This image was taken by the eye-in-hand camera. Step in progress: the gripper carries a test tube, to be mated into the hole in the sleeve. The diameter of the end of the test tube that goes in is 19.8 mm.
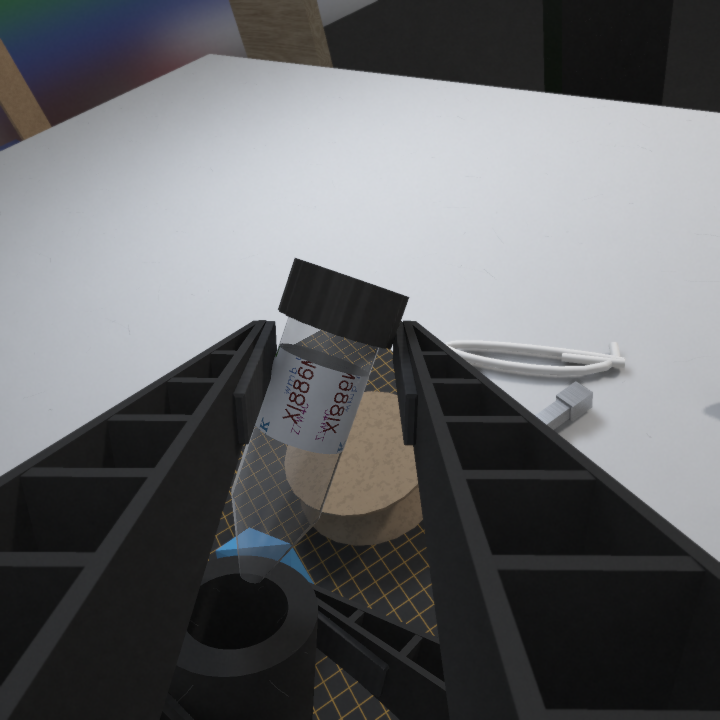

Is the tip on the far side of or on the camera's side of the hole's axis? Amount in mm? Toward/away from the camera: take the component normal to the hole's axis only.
1.7 mm to the far side

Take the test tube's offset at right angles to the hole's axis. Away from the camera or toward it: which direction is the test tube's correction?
Toward the camera.

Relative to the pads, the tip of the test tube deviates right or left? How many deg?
19° left

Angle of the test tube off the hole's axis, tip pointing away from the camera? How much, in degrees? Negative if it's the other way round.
-9

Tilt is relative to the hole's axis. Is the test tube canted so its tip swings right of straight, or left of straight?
Left

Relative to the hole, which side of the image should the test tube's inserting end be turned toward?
Right

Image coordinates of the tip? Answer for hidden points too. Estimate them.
(250, 576)

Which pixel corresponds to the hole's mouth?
(236, 608)

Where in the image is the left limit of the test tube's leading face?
(239, 574)

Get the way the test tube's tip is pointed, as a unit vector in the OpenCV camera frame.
[-0.32, 0.94, 0.12]

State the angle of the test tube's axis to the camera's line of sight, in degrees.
61

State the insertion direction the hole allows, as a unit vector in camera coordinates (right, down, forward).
[-0.06, 0.94, 0.33]

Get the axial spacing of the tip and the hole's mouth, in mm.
6.8

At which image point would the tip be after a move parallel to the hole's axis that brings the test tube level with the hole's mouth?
(250, 601)

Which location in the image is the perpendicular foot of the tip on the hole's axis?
(236, 583)

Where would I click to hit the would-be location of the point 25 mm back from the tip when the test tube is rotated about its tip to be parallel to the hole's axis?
(251, 476)

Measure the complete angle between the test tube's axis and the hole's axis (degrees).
19
